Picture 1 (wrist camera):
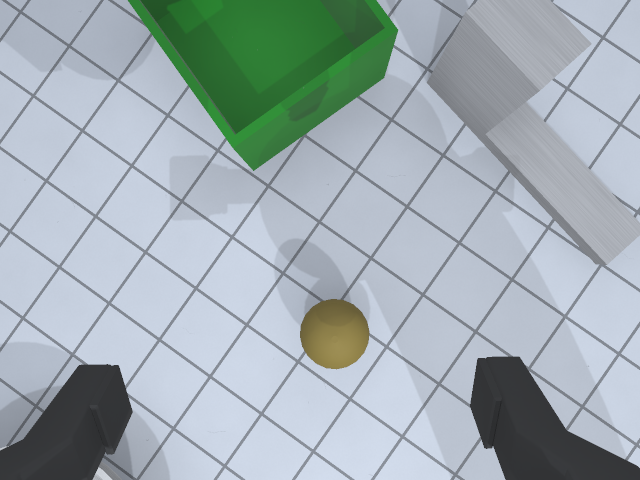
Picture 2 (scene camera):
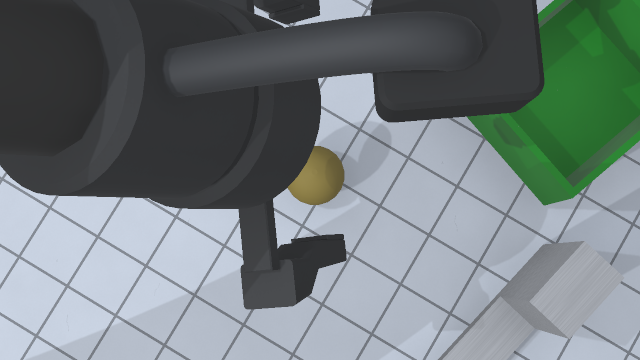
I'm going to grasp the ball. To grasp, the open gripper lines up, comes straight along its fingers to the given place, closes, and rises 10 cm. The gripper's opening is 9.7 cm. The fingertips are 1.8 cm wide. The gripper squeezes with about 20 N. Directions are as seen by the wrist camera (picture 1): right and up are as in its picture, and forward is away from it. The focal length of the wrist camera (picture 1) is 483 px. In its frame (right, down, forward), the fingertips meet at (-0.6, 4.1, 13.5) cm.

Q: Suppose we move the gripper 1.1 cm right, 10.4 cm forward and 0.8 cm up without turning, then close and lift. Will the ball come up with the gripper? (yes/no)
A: yes

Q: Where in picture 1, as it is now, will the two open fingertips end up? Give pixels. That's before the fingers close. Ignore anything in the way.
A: (233, 308) and (429, 304)

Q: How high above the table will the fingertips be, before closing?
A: 1.3 cm

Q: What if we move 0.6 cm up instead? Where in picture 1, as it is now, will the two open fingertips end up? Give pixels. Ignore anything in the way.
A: (126, 368) and (473, 362)
